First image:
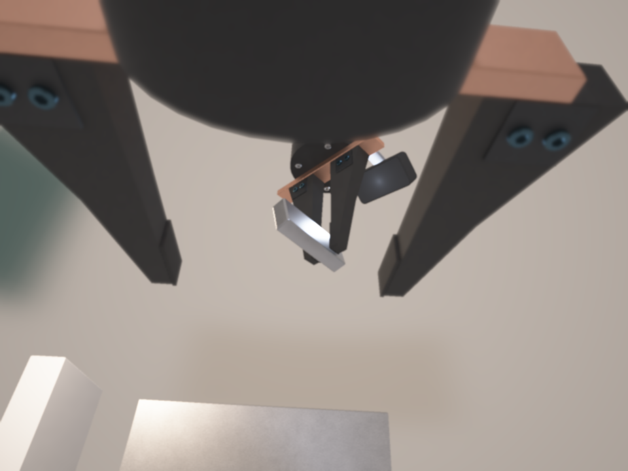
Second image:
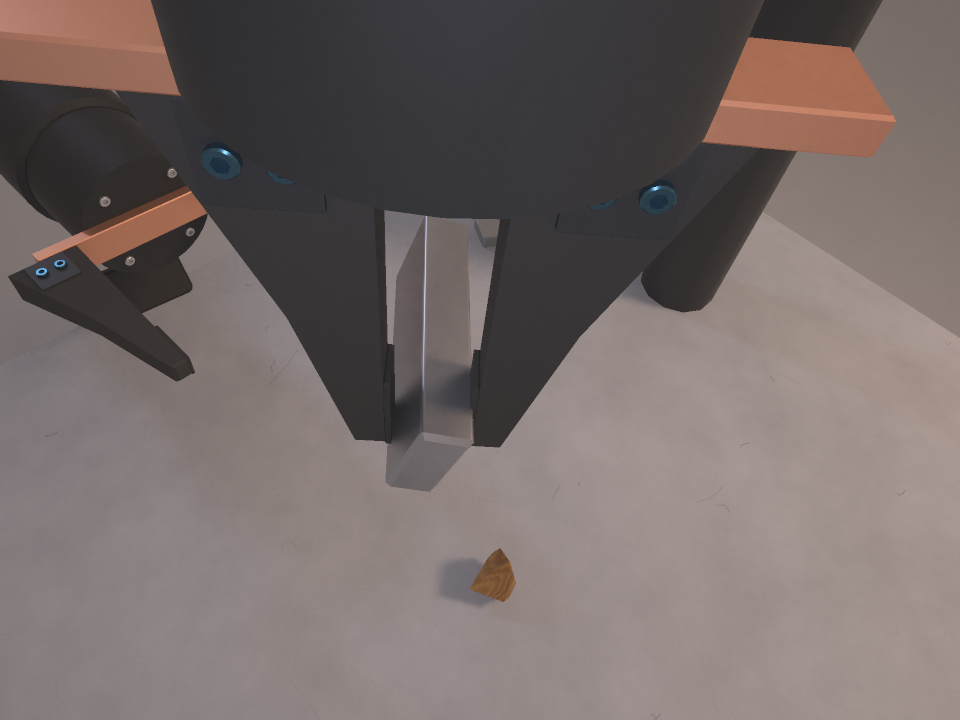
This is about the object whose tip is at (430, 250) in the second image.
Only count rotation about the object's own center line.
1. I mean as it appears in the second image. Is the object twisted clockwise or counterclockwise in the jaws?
Clockwise
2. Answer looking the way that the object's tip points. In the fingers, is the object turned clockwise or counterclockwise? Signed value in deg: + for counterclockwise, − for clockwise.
-17
